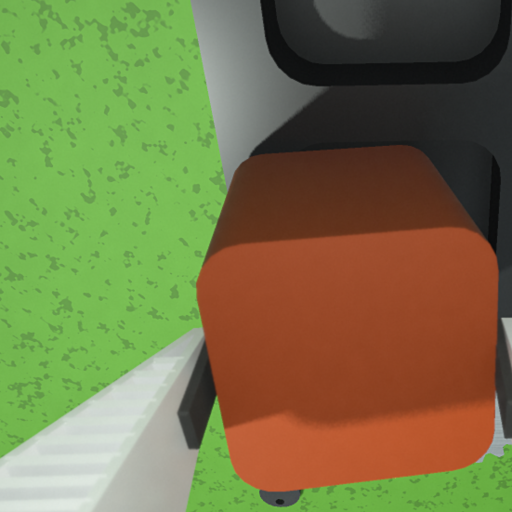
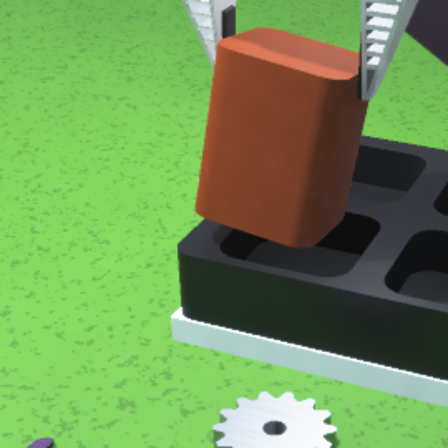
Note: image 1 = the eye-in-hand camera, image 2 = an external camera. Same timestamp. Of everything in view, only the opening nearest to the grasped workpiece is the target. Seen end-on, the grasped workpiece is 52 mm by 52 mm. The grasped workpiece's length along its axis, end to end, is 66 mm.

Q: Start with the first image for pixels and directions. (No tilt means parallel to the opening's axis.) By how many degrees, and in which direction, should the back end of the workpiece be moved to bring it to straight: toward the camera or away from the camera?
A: 9°, away from the camera
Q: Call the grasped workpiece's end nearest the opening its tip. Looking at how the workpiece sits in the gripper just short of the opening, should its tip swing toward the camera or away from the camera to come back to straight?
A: Its tip should swing 9° toward the camera.
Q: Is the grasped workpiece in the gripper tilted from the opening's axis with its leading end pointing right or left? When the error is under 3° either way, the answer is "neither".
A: Left
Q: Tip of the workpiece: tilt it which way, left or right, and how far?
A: 6° to the right
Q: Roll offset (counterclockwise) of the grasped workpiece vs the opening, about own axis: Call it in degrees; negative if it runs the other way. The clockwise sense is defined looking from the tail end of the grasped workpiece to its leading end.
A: 1
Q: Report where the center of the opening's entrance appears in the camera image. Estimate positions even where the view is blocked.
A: (395, 241)
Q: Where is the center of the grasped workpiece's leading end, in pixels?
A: (341, 248)
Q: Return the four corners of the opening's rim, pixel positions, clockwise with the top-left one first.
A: (279, 143), (503, 138), (491, 322), (305, 327)
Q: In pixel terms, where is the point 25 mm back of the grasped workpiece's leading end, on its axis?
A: (346, 284)
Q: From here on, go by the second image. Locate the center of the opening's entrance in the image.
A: (301, 235)
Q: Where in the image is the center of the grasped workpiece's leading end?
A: (271, 213)
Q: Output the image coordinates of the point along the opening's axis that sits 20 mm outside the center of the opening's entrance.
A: (302, 191)
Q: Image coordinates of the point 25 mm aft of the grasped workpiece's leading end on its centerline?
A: (281, 155)
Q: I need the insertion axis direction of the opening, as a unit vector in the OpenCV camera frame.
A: [-0.03, 0.80, 0.61]
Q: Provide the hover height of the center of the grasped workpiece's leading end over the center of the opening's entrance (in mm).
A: 6.5 mm
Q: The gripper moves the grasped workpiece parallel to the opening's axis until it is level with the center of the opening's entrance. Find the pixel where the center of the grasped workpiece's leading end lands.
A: (271, 227)
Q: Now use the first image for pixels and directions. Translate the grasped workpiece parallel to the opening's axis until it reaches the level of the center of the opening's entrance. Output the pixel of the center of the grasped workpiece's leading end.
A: (342, 237)
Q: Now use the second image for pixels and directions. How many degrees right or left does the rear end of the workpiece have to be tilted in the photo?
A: 10° left.
